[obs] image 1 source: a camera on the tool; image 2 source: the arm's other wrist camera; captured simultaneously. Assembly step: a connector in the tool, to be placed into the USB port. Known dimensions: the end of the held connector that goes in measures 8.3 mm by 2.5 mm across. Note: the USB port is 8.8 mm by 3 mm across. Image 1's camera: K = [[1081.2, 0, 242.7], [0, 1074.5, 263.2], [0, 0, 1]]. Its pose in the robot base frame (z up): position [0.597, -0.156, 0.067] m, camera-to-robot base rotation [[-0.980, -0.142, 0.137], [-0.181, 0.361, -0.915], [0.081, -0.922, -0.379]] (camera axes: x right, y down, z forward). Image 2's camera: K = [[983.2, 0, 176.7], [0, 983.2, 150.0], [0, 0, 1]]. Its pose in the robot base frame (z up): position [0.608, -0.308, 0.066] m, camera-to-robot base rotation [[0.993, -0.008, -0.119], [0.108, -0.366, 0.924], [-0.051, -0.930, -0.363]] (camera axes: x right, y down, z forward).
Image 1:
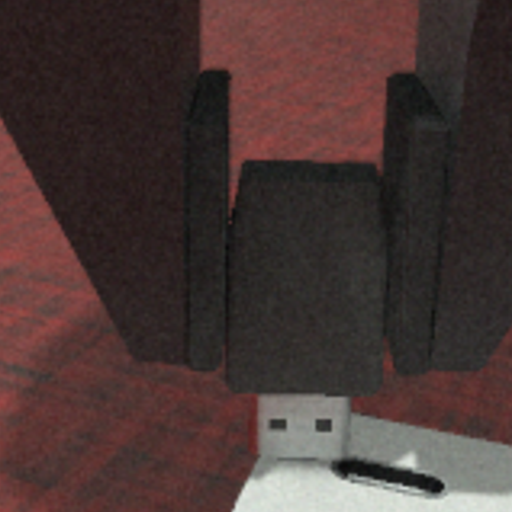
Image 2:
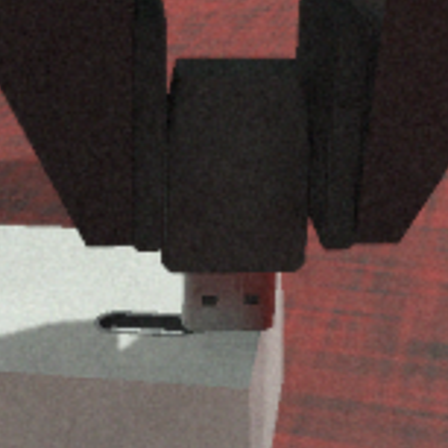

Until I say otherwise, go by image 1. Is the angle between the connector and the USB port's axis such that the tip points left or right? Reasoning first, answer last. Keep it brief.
Tip at (298,452)
20 mm back along its center line: (307,224)
If it were straight, that would be at (325,225)
The difference has a component of 17.7 px left
At about 13.32 px/mm, that's 17.7 / 13.32 = 1.3 mm
Its back end leans asin(1.3 / 20) = 4° that way, so its tip points right
Answer: right
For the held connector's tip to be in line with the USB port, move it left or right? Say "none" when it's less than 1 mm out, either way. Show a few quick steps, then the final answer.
Tip at (298,452), USB port at (389,476)
Gap along the axis ≈ 0.4 mm
Pushed straight in, it lands at (298,456)
Its miss has a component of 93.6 px left
Scale that way ≈ 12.37 px/mm
Offset = 93.6 / 12.37 = 7.6 mm
Answer: right
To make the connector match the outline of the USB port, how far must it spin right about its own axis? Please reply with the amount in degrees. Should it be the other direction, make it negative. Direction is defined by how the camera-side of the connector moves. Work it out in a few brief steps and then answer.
Across its tip, its midline runs from (248,451) to (348,453)
Matched to the USB port, that would run from (250,444) to (348,460)
So it's rolled about 14° right
Answer: -14
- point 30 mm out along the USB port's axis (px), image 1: (446,116)
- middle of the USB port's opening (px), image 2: (145,323)
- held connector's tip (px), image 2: (227,325)
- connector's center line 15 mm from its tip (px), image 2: (234,171)
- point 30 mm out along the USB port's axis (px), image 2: (122,1)
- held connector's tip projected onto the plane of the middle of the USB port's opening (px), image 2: (228,329)
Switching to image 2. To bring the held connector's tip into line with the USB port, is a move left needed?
yes
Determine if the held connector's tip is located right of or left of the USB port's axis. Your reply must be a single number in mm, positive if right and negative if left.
+7.4
